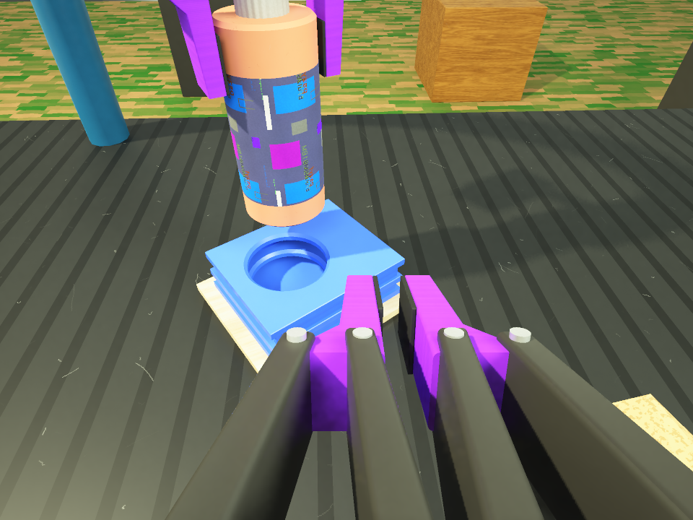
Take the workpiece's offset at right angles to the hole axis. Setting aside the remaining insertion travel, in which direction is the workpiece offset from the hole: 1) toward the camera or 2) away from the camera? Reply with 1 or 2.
2

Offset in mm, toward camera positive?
-20 mm

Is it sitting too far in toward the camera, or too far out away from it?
Too far out away from it

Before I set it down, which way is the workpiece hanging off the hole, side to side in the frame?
Right

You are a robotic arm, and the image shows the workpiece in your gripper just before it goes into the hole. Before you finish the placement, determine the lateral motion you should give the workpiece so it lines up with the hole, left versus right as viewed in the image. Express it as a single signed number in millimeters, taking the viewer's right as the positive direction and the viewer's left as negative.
-3 mm

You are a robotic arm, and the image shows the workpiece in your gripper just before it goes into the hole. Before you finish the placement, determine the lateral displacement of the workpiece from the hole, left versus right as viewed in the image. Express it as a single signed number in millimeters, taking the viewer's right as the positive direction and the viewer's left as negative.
+3 mm
